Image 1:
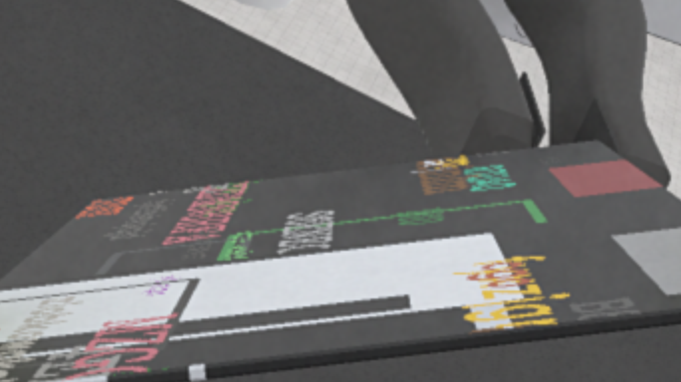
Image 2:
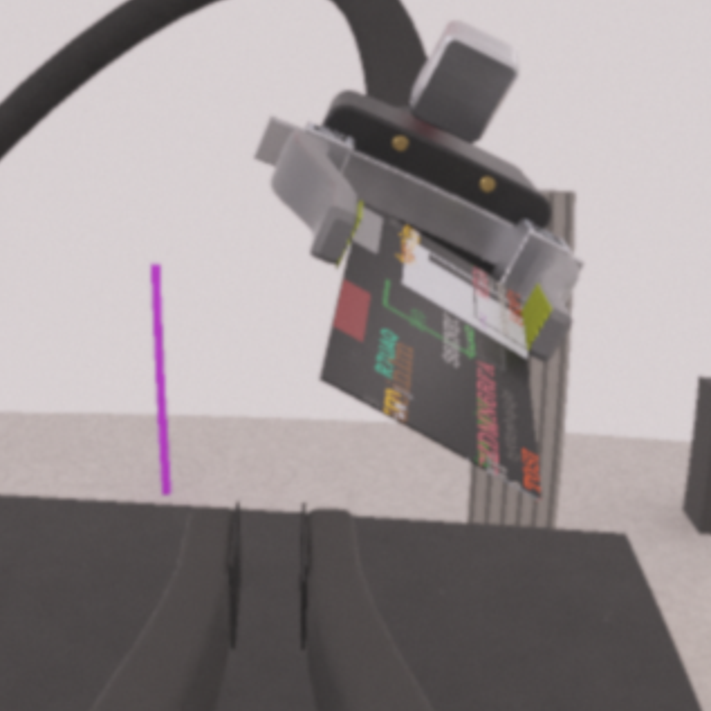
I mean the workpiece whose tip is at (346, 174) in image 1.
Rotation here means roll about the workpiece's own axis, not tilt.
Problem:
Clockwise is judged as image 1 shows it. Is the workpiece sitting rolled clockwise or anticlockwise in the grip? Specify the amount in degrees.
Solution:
7° anticlockwise
